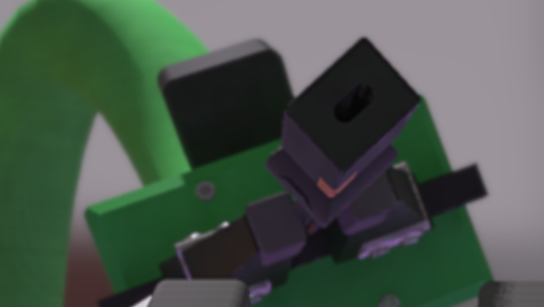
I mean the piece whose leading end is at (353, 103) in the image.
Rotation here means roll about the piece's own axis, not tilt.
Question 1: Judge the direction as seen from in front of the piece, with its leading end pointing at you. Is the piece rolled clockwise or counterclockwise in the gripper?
Counterclockwise

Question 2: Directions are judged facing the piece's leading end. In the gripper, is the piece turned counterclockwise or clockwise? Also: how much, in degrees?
23 deg counterclockwise

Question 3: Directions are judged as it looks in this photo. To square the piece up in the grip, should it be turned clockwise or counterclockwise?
Clockwise
